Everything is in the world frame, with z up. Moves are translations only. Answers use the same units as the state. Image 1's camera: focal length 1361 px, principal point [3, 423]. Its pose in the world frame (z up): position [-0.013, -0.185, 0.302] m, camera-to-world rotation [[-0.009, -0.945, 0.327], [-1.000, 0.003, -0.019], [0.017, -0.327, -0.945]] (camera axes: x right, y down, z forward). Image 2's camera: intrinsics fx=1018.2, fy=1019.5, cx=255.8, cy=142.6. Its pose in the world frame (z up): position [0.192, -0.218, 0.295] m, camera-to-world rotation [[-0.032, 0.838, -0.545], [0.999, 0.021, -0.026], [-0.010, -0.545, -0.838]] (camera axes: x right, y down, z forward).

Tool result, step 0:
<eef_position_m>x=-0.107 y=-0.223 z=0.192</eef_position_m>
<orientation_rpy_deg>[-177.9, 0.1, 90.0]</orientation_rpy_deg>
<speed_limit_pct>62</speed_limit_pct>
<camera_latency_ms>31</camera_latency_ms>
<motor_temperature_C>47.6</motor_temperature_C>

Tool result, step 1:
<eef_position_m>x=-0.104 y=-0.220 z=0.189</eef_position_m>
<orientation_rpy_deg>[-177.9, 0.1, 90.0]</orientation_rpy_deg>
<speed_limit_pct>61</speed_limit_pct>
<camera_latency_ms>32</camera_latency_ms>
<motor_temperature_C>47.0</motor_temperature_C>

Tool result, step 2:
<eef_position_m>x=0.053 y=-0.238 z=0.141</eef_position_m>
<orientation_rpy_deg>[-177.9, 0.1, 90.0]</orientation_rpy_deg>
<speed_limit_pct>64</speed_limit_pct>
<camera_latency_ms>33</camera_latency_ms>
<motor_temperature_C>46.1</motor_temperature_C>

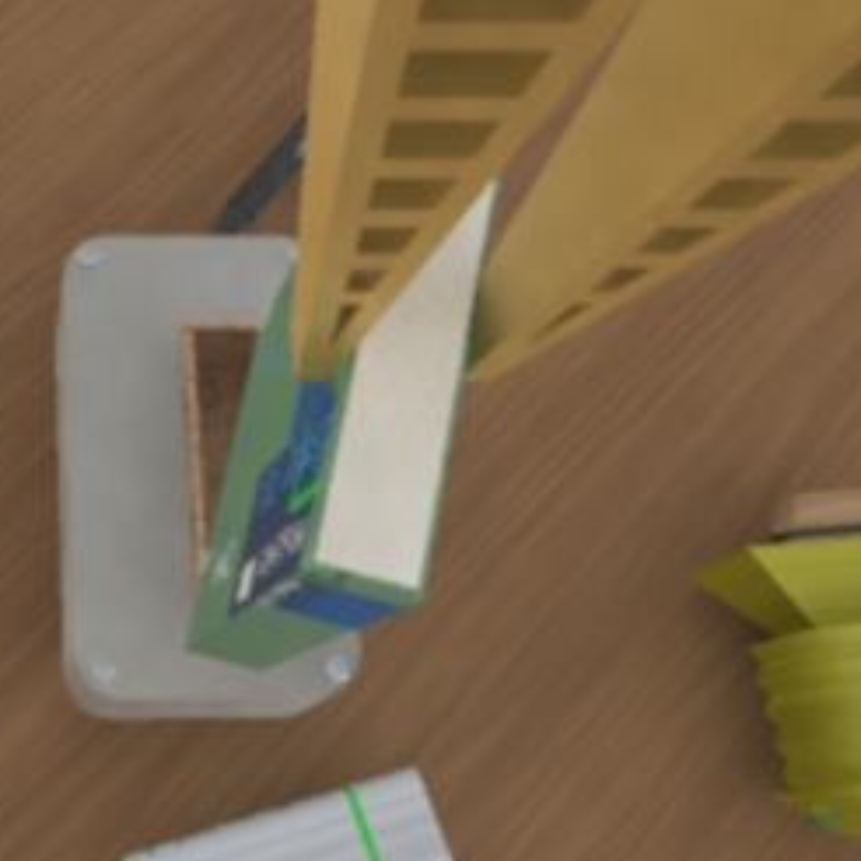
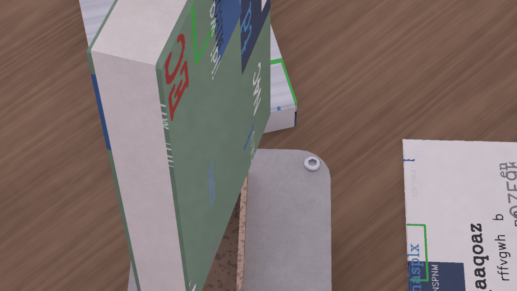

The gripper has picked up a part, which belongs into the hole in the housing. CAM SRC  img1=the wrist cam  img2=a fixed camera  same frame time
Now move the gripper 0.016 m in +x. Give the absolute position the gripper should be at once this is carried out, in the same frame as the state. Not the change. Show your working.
Now at x=0.053 y=-0.238 z=0.141
Move by x=0.016 y=0.000 z=0.000
x: 0.053 + 0.016 = 0.069
y: -0.238 + 0.000 = -0.238
z: 0.141 + 0.000 = 0.141
=> x=0.069 y=-0.238 z=0.141
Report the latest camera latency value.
33 ms
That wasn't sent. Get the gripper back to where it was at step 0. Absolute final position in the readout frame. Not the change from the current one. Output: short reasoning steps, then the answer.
Now at x=0.053 y=-0.238 z=0.141
Move by x=-0.160 y=0.015 z=0.051
x: 0.053 - 0.160 = -0.107
y: -0.238 + 0.015 = -0.223
z: 0.141 + 0.051 = 0.192
=> x=-0.107 y=-0.223 z=0.192
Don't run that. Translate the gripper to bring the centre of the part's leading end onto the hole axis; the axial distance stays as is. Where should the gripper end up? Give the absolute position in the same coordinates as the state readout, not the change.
x=0.062 y=-0.238 z=0.141
